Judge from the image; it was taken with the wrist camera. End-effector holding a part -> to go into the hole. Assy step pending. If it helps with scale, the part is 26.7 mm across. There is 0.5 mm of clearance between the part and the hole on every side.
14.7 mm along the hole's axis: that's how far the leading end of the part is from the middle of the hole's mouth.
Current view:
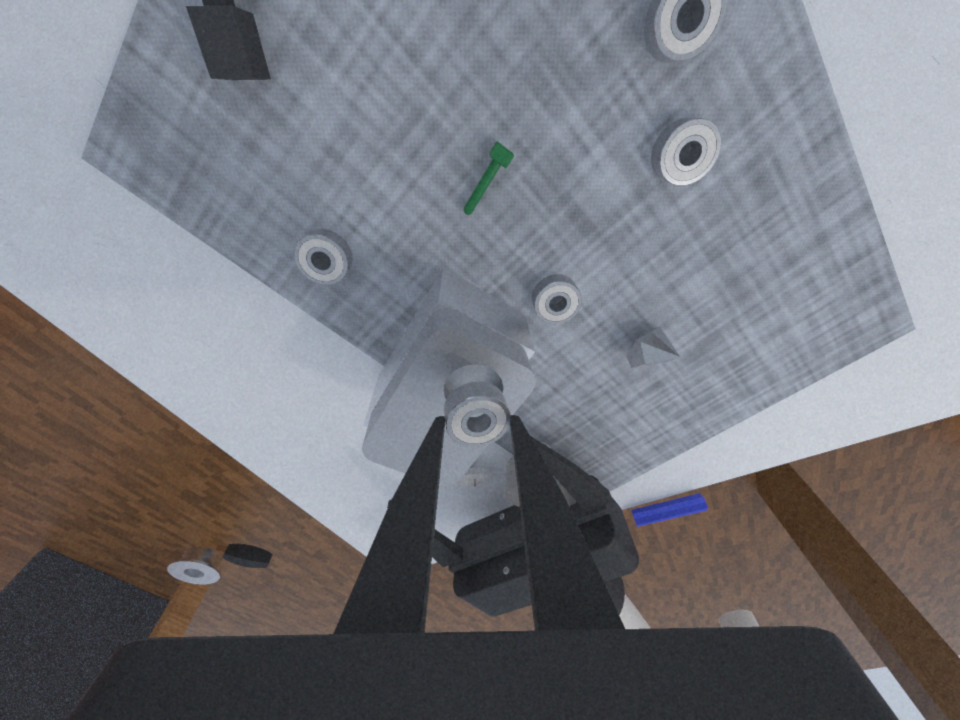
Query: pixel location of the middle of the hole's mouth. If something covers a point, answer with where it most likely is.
[473, 390]
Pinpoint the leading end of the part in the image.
[475, 407]
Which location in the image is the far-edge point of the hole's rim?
[476, 413]
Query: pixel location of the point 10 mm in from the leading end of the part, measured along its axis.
[478, 422]
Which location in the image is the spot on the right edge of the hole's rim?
[503, 386]
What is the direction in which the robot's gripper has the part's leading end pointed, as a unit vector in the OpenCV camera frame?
[-0.17, -0.50, 0.85]
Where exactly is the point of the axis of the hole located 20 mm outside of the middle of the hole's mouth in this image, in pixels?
[476, 418]
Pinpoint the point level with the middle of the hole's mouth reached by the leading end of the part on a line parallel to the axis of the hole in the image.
[472, 387]
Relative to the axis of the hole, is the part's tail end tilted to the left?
no
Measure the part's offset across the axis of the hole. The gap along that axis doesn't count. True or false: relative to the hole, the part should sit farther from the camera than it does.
True
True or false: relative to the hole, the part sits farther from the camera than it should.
False
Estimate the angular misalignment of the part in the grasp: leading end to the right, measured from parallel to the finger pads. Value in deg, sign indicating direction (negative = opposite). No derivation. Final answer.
-8.9
